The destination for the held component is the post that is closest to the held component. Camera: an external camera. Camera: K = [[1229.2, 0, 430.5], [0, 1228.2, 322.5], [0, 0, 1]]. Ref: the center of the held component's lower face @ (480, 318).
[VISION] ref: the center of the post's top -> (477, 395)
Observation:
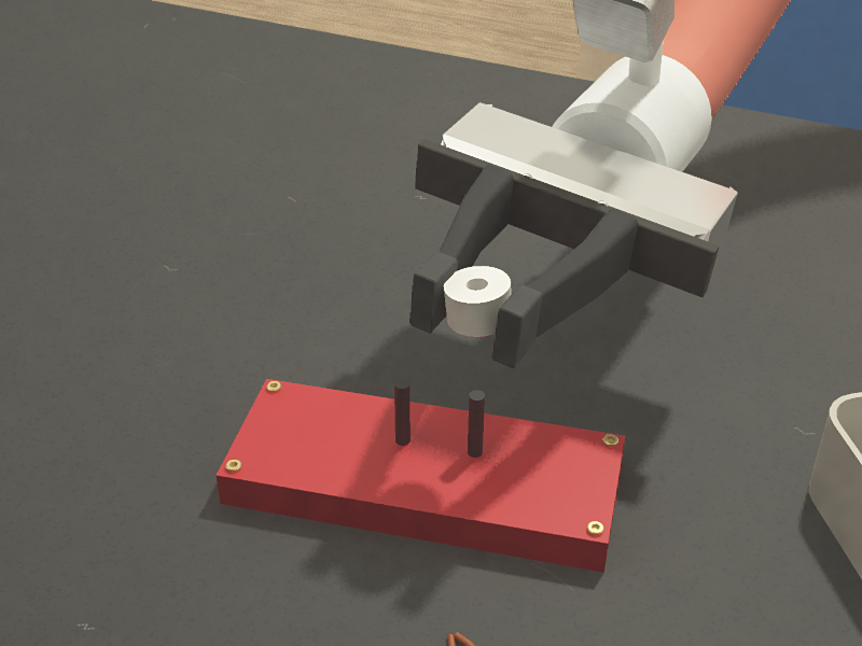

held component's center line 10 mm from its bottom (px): (478, 296)
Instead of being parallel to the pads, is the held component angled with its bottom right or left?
right
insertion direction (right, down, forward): [0.00, 0.79, 0.61]
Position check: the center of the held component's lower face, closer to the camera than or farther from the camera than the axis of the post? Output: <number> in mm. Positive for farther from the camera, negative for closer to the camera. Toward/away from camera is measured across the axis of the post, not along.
+2.4
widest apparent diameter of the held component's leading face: 65 px
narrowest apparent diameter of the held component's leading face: 37 px
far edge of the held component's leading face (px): (480, 299)
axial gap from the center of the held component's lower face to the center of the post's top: 36.2 mm
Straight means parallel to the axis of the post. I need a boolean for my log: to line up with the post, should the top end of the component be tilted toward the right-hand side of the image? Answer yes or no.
yes
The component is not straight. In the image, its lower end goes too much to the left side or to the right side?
right
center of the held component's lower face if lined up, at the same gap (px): (479, 322)
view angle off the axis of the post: 49°
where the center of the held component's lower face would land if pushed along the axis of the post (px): (477, 391)
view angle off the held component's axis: 55°
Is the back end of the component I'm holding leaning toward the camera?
No.
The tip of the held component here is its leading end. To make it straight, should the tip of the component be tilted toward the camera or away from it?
The tip should be tilted 3° away from the camera.
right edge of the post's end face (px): (485, 395)
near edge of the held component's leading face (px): (479, 337)
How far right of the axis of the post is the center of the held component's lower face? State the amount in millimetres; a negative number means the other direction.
+0.1
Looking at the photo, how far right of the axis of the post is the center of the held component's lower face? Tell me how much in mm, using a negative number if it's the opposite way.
+0.1
